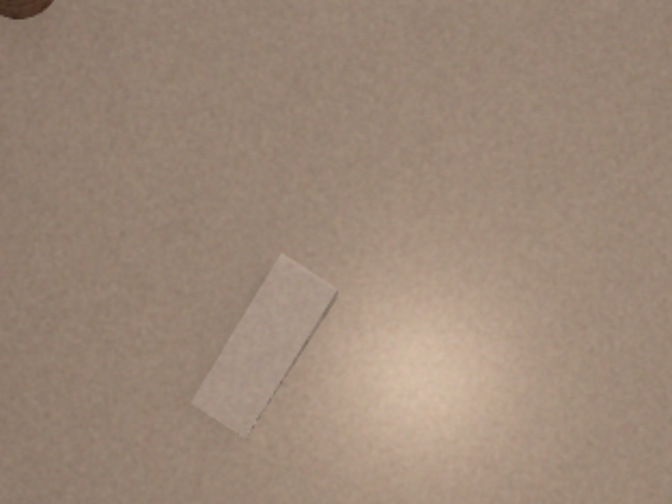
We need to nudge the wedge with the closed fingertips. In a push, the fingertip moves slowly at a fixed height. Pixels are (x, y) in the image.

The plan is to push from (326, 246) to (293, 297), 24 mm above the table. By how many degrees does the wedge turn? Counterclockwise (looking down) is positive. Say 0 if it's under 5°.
0
